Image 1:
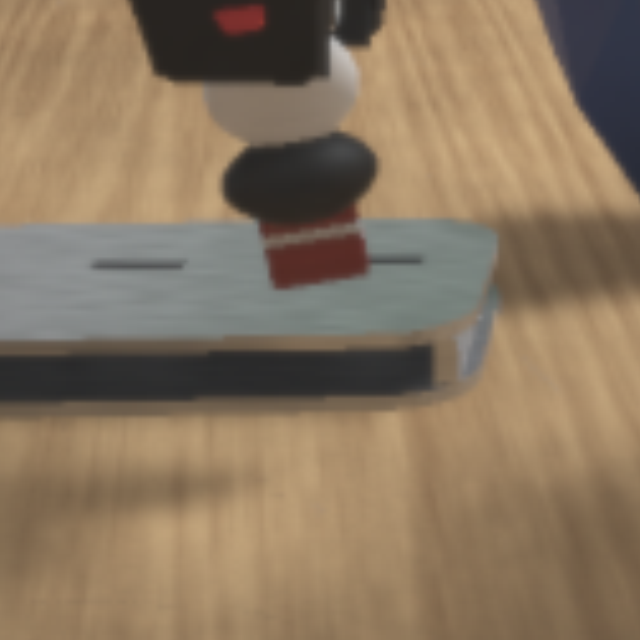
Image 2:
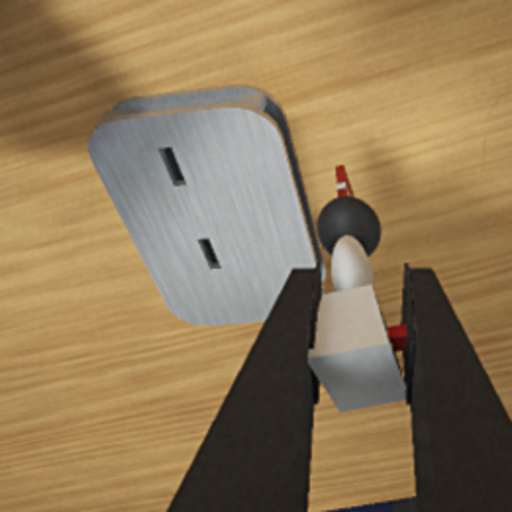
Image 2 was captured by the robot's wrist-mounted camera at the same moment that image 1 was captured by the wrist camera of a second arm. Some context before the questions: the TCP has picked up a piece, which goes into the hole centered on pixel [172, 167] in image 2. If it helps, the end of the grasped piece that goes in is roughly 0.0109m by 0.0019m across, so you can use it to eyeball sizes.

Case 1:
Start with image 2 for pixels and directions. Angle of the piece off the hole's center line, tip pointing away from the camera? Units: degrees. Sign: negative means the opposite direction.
-5.0
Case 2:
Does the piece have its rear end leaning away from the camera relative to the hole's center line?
yes
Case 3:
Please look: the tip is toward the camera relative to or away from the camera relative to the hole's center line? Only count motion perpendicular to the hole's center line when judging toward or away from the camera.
toward
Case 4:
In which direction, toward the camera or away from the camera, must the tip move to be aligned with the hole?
away
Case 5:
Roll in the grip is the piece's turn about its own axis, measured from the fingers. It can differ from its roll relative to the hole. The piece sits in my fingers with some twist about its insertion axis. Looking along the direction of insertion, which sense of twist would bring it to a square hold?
Clockwise
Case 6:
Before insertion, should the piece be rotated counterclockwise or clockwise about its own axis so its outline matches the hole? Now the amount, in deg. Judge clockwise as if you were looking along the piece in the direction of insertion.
clockwise, 4.2°
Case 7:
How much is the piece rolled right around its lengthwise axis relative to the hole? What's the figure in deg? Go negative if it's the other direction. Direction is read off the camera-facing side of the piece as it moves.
-4.2
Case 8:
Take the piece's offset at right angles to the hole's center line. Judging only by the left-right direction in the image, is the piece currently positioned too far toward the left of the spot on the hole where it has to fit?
No
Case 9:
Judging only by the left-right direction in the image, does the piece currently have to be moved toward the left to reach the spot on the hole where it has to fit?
Yes
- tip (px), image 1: [322, 280]
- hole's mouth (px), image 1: [376, 261]
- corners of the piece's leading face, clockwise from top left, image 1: [277, 284], [368, 269], [367, 275], [275, 290]
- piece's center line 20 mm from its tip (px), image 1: [287, 115]
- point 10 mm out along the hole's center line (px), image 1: [373, 189]
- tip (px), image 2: [345, 180]
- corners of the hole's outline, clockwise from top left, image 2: [157, 148], [171, 146], [187, 185], [174, 186]
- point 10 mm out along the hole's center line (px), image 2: [159, 196]
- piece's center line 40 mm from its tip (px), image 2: [361, 374]
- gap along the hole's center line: 12.1 mm
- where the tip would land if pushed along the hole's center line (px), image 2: [346, 145]
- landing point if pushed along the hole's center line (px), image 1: [327, 380]
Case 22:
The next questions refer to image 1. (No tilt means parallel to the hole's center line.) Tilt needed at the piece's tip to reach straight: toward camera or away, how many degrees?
Toward, 3.0°
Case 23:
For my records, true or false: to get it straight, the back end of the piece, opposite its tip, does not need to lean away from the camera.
False
